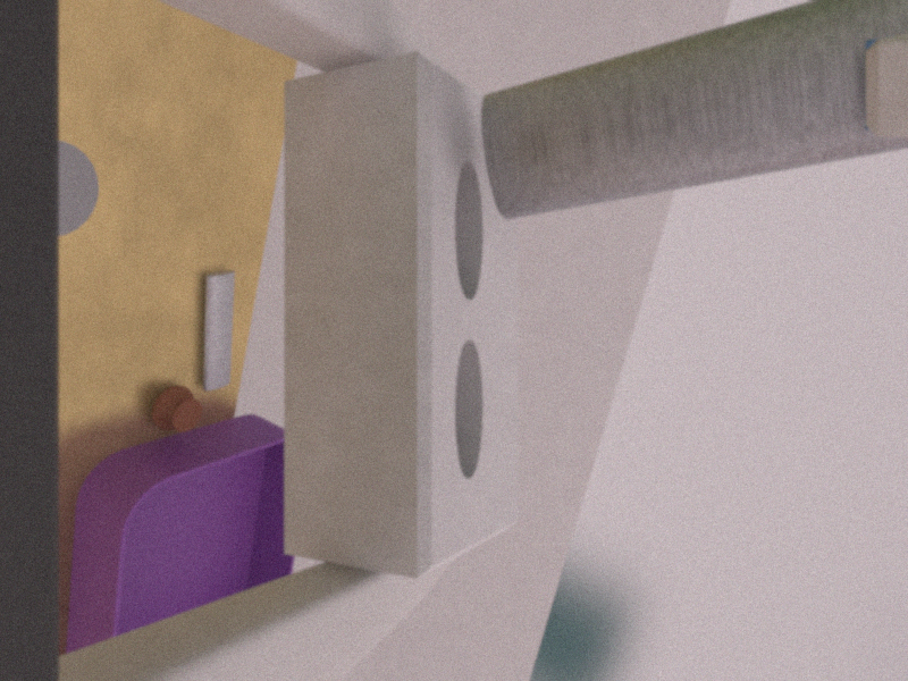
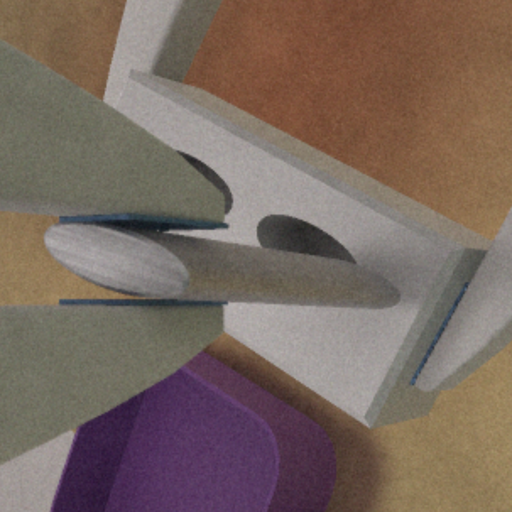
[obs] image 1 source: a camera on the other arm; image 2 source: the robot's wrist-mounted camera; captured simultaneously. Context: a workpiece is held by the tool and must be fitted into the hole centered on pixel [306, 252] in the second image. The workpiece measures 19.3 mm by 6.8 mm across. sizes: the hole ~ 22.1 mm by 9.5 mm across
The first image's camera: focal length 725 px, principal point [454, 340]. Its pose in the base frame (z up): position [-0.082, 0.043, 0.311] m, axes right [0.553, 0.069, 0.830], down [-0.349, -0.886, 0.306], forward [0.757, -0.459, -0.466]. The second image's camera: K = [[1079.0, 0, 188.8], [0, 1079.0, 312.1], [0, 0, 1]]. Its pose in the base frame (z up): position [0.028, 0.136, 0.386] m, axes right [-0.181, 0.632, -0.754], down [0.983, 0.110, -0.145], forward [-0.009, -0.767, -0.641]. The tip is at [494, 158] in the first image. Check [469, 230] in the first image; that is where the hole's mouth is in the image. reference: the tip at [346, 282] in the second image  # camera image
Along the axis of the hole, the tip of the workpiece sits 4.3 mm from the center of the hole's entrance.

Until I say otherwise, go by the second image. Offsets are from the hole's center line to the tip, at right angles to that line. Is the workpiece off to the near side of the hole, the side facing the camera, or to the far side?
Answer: near
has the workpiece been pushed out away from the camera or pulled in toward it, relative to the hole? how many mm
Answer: pulled in toward the camera, 9.9 mm
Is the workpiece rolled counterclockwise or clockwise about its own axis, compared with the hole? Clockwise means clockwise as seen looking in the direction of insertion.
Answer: counterclockwise
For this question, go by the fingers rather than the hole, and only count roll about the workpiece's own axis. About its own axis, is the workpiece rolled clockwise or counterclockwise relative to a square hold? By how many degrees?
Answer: 16° clockwise
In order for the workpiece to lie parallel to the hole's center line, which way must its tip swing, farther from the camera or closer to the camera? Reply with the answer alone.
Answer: closer
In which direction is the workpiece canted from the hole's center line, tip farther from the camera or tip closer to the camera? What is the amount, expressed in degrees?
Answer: 5° farther
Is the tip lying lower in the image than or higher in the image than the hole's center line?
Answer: lower
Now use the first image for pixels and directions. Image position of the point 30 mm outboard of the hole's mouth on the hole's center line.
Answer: [661, 214]
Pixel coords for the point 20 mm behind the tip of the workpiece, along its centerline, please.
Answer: [617, 129]
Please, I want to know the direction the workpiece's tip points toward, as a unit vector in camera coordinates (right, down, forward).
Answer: [-0.84, 0.07, 0.54]
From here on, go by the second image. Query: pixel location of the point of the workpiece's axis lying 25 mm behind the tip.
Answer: [284, 276]
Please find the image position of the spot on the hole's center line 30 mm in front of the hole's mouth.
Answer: [211, 245]
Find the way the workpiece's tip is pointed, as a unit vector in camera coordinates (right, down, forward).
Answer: [0.48, 0.01, 0.87]
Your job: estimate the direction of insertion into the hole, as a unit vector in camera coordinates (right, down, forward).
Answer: [0.56, -0.01, 0.83]
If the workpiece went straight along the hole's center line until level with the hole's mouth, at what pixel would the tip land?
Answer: [358, 283]
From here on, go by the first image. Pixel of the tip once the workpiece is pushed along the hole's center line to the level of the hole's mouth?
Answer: [469, 161]
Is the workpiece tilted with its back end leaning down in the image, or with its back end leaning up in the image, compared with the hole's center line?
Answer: up
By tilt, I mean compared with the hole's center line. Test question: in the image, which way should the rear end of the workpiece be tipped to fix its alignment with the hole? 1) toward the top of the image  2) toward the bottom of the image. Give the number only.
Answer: 2
